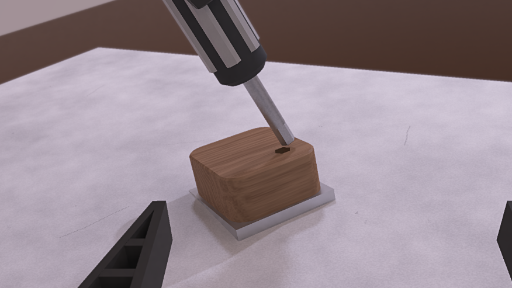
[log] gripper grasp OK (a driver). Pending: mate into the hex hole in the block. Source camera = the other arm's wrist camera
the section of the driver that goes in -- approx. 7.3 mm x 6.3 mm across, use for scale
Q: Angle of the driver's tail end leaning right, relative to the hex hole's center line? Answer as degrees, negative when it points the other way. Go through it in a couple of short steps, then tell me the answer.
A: Tip at (288, 141)
50 mm back along its center line: (232, 51)
If it were straight, that would be at (268, 35)
The difference has a component of 38.2 px left
At about 2.33 px/mm, that's 38.2 / 2.33 = 16.4 mm
Its tail end leans asin(16.4 / 50) = 19° that way, so its tip points right
So: -19
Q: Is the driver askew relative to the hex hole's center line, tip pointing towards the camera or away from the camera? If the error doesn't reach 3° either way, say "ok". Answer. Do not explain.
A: away
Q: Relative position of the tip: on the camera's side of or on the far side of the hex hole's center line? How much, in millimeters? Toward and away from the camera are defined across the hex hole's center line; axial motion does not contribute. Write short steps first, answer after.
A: Tip at (288, 141), hex hole at (282, 150)
Gap along the axis ≈ 2.9 mm
Pushed straight in, it lands at (289, 147)
Its miss has a component of 1.2 px away from the camera
Scale that way ≈ 0.76 px/mm
Offset = 1.2 / 0.76 = 1.6 mm
So: far side, 1.6 mm
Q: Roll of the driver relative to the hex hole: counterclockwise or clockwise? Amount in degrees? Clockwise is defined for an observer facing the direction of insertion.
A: Unclear from this view: probably between 29° clockwise and 1° counterclockwise. I'd look again from closer, or from another side.
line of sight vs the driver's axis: 65°
